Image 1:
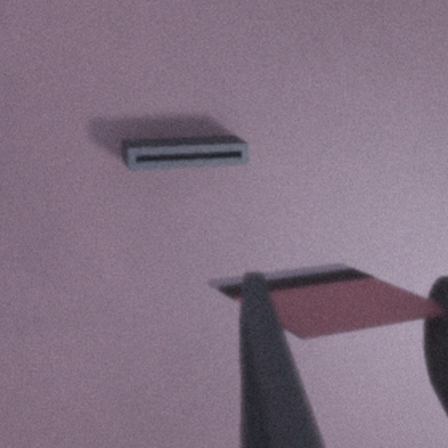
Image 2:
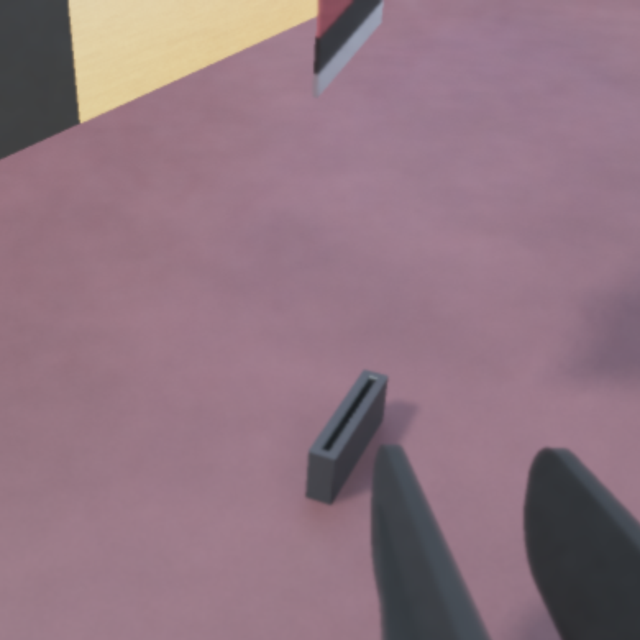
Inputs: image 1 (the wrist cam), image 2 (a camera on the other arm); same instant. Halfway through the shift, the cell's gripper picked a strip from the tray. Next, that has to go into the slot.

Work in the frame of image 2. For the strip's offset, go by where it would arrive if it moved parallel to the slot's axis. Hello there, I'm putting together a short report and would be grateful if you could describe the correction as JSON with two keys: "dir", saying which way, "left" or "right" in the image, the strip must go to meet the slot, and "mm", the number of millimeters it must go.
{"dir": "right", "mm": 5.8}

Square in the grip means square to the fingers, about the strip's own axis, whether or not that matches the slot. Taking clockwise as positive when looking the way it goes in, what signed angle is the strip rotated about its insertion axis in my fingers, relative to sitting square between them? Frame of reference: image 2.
-2°

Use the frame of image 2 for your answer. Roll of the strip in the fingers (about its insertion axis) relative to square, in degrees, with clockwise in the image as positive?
-2°

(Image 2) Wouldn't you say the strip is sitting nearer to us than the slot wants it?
No

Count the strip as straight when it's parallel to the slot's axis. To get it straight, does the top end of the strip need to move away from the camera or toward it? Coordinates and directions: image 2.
Away

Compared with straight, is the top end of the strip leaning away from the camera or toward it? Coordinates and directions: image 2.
Toward

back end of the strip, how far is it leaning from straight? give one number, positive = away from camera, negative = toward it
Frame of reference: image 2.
-13°
